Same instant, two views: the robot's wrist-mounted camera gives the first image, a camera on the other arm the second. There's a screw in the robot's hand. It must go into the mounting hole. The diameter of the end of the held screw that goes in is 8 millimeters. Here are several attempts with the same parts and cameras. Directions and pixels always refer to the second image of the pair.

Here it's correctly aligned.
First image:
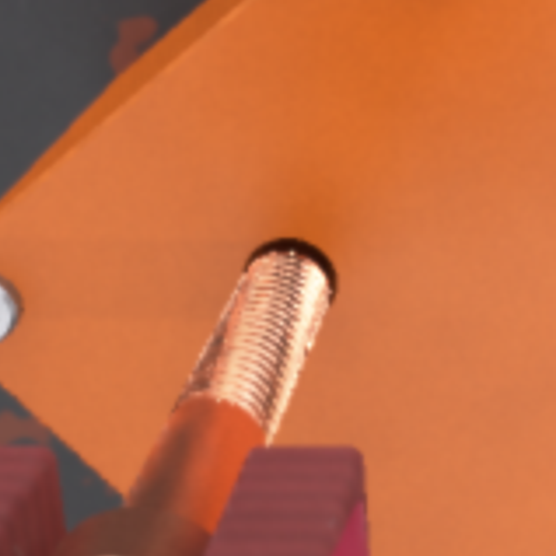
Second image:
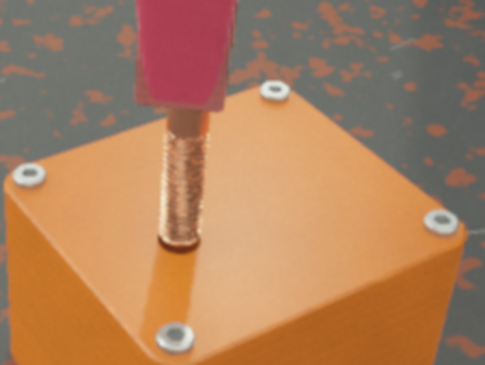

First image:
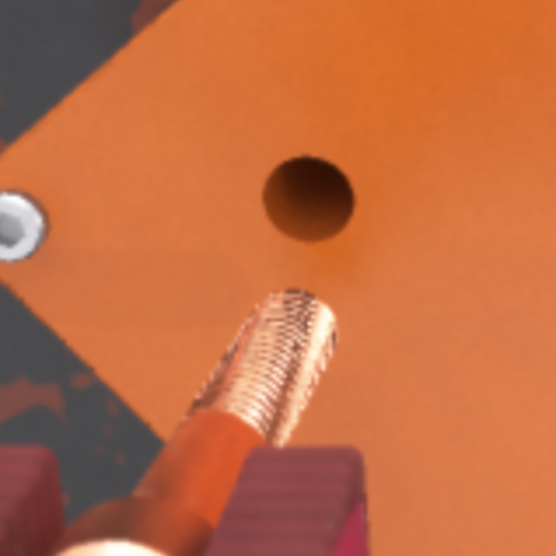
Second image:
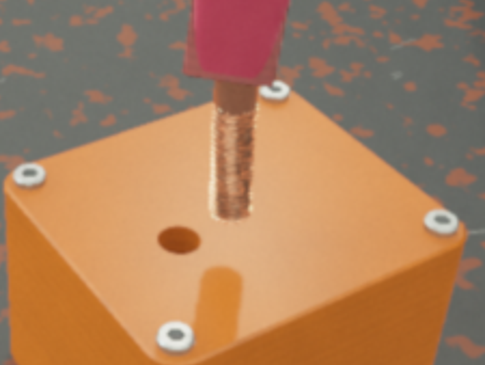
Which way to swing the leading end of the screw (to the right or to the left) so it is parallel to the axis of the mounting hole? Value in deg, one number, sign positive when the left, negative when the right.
2
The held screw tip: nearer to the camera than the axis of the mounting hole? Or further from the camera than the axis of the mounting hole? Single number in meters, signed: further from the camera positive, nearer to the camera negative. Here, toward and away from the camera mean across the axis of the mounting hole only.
-0.0003
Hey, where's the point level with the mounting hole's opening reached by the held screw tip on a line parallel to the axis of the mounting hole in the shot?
(226, 245)

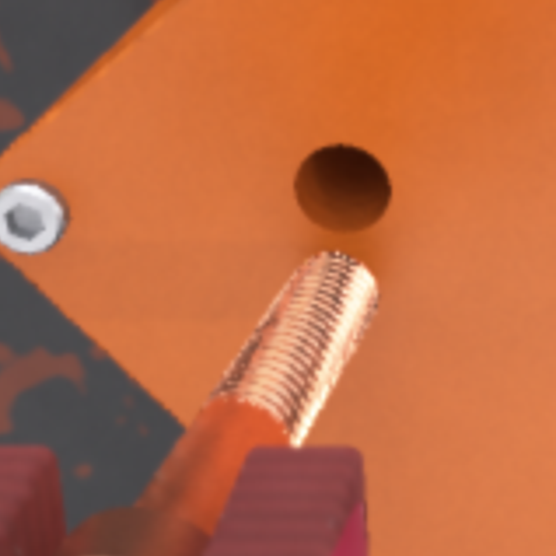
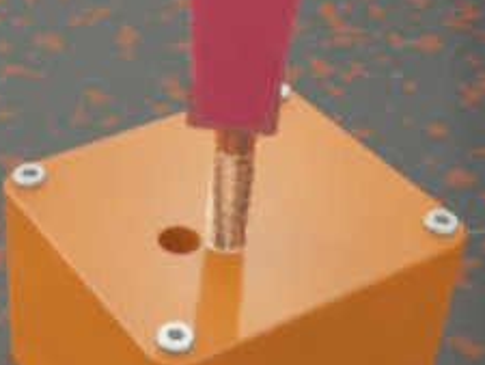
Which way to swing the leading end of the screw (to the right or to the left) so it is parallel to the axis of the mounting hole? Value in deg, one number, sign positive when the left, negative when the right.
0
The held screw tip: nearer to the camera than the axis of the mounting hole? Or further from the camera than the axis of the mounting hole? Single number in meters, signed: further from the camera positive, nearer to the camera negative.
-0.0010
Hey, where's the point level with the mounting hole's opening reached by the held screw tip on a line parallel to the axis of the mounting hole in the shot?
(225, 247)

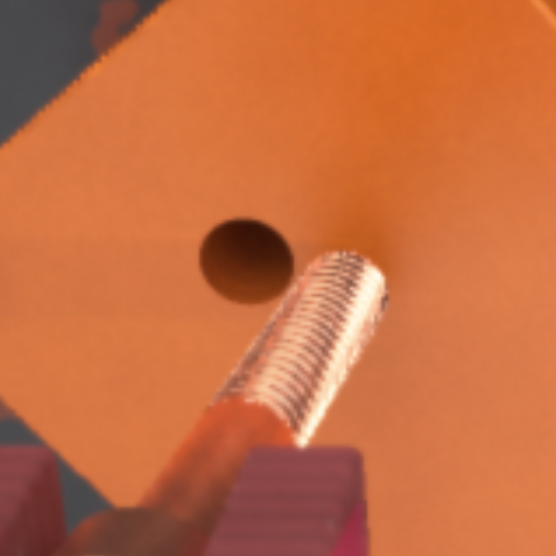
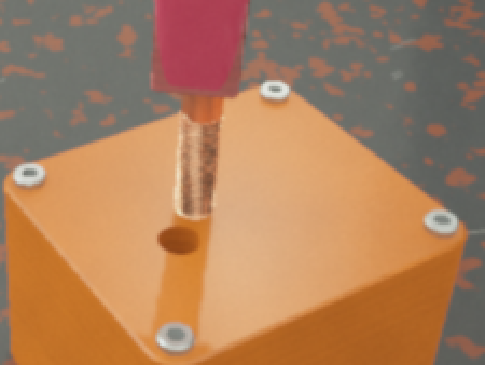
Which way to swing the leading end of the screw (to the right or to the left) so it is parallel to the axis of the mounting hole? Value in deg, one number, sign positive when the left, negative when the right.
0
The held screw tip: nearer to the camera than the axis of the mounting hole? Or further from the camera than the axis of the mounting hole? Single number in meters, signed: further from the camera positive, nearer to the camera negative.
0.0091
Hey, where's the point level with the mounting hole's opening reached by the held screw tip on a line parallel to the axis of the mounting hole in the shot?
(193, 211)

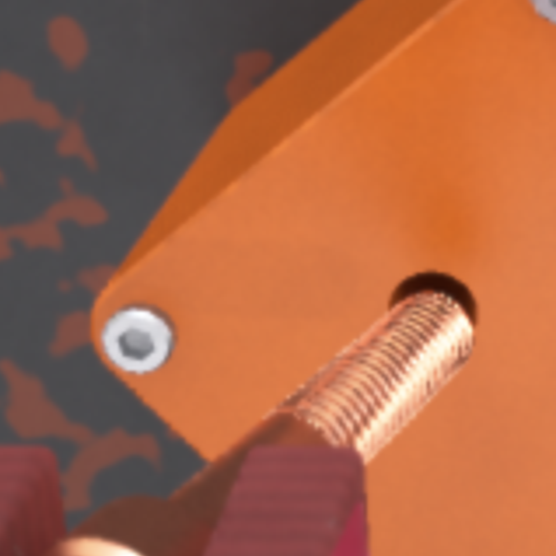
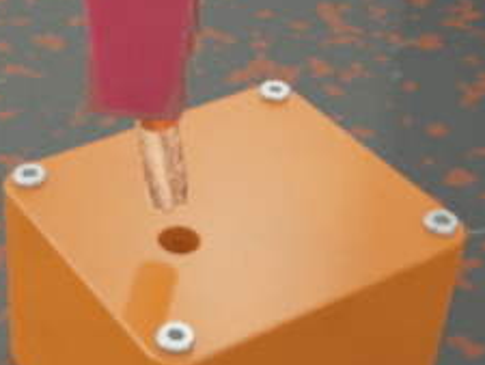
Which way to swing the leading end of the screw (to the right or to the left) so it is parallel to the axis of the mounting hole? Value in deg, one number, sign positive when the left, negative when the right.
6
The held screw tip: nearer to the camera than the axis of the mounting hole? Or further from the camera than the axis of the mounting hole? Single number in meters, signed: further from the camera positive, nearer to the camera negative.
0.0016
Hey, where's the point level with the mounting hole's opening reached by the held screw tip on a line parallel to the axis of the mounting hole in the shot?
(165, 233)

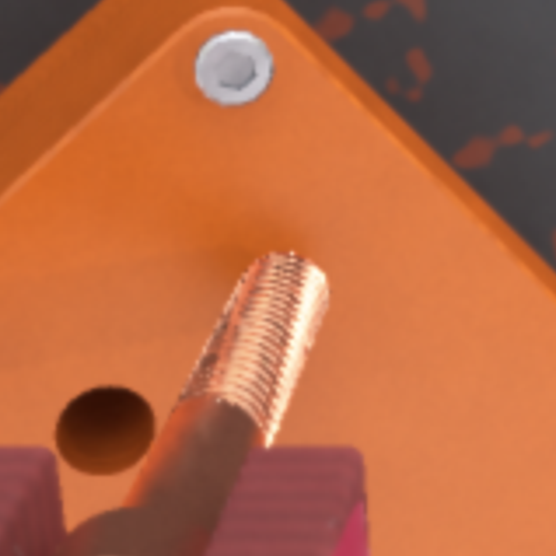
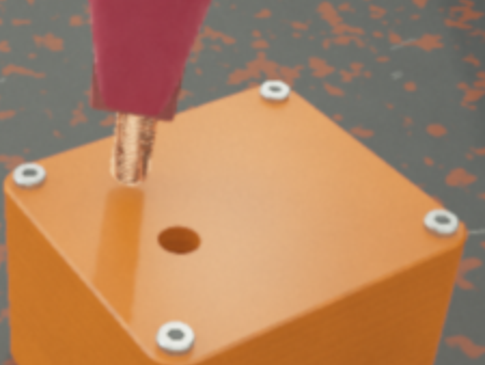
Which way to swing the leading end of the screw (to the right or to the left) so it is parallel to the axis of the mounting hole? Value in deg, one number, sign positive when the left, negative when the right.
-4
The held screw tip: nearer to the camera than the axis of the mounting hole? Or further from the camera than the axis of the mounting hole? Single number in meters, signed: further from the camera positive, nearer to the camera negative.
0.0172
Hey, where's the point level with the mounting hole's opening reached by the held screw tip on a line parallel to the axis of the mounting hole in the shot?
(129, 182)
